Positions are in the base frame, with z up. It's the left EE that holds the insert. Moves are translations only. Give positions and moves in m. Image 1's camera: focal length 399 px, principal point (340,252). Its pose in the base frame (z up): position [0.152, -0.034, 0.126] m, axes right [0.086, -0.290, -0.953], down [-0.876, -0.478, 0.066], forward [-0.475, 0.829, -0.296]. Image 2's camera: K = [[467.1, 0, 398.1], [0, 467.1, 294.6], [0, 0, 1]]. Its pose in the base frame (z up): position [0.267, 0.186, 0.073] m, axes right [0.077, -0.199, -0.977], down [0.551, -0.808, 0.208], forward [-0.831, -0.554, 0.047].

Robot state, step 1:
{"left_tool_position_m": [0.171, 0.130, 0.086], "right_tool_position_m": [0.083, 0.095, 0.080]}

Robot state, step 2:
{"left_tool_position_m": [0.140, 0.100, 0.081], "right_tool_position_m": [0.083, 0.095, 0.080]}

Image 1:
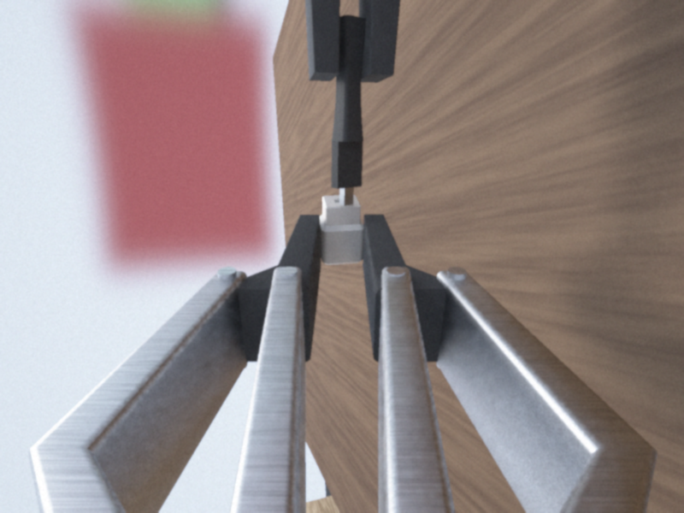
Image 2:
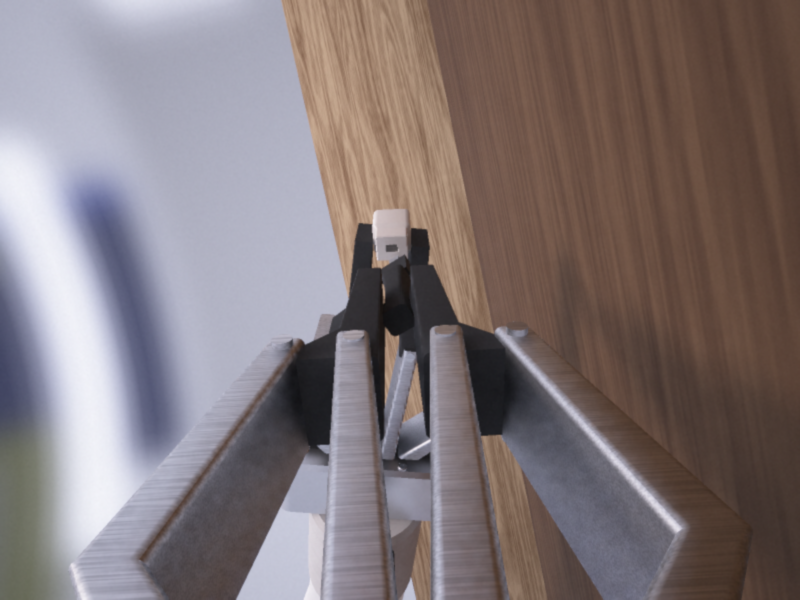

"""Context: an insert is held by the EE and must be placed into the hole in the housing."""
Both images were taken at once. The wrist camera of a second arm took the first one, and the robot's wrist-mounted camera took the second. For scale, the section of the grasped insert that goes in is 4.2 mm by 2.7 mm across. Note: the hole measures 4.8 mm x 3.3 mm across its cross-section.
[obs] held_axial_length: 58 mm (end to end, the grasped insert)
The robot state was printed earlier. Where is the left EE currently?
[0.140, 0.100, 0.081]
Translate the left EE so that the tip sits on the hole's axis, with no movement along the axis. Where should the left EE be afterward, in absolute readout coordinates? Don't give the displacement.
[0.140, 0.105, 0.081]
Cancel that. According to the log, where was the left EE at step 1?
[0.171, 0.130, 0.086]
